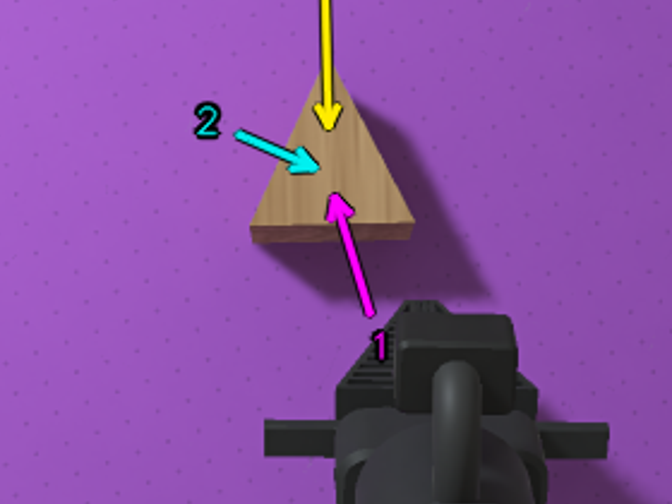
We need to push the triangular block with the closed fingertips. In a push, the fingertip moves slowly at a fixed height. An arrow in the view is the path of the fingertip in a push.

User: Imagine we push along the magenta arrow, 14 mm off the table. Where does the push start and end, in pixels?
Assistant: From (370, 313) to (334, 197)

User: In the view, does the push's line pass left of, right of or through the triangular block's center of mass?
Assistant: Through it

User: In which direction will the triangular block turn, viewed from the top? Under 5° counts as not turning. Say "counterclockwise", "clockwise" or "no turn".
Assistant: no turn
